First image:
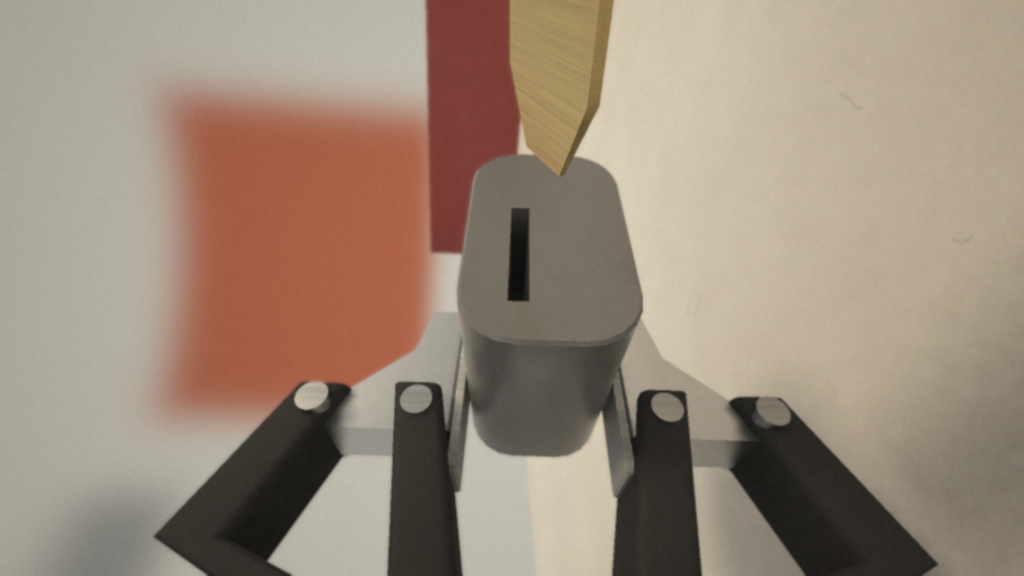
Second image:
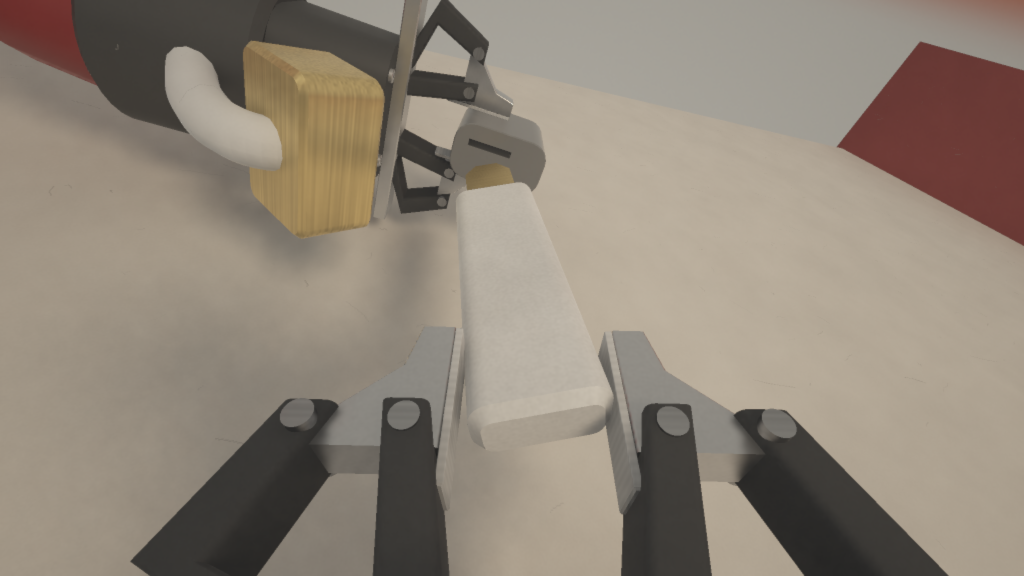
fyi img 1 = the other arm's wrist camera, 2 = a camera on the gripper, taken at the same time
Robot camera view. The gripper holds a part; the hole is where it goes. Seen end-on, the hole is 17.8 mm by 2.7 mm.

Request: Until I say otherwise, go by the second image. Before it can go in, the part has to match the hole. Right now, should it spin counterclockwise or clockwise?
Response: clockwise
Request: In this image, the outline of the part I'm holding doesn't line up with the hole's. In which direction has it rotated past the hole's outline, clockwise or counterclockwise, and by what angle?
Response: Counterclockwise, 25°.
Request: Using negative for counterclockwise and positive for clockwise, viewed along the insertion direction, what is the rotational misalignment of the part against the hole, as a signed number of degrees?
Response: -25°
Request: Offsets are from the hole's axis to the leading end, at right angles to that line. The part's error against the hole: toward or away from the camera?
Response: Away
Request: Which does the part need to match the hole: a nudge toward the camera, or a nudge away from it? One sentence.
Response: It needs a nudge toward the camera.
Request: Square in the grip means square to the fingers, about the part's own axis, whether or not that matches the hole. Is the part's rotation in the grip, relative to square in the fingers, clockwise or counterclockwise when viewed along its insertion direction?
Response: Counterclockwise
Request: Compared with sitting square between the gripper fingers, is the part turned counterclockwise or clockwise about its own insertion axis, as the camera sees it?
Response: Counterclockwise
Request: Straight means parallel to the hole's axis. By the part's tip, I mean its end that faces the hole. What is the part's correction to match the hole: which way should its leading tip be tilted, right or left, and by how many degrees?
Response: Right, 8 degrees
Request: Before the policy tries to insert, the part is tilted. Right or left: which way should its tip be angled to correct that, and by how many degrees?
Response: Right, 8 degrees
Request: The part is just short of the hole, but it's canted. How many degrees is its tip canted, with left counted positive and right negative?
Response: +8°
